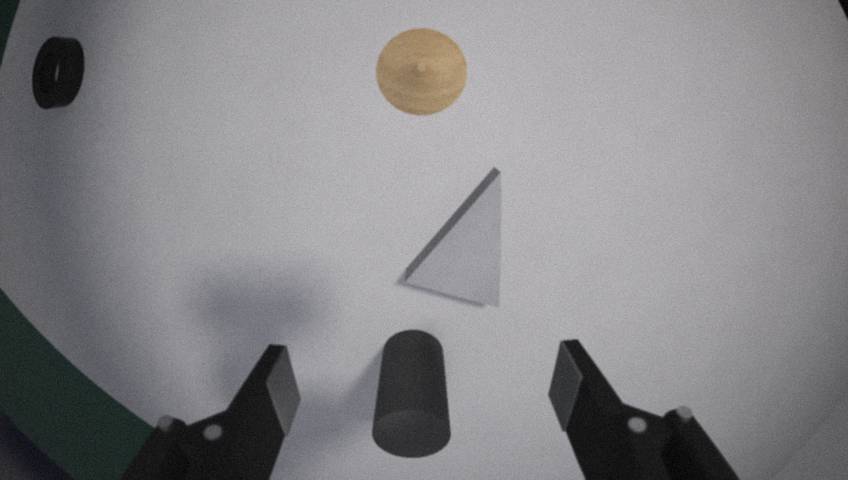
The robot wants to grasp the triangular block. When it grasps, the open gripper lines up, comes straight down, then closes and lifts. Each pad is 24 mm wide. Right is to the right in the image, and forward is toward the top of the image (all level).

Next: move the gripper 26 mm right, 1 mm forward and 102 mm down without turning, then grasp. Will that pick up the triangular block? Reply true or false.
true

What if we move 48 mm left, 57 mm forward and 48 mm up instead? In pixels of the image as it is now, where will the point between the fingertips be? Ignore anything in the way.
(130, 278)

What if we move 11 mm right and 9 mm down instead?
(456, 359)
